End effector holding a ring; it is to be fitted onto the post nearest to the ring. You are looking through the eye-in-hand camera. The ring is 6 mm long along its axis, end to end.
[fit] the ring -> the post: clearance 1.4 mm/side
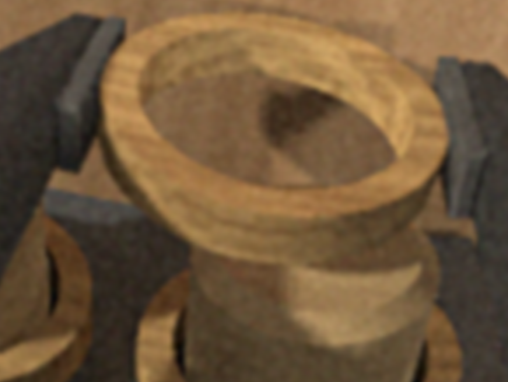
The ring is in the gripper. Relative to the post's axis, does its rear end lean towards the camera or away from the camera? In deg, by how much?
3° towards
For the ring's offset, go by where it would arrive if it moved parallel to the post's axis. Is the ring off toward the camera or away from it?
away
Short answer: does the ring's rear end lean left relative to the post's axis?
No
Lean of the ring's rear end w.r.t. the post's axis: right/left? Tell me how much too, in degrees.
4° right
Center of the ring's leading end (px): [267, 147]
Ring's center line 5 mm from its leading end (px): [275, 108]
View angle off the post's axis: 48°
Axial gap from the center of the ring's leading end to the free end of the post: 5.6 mm
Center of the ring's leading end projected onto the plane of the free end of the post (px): [262, 189]
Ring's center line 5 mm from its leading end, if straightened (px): [272, 106]
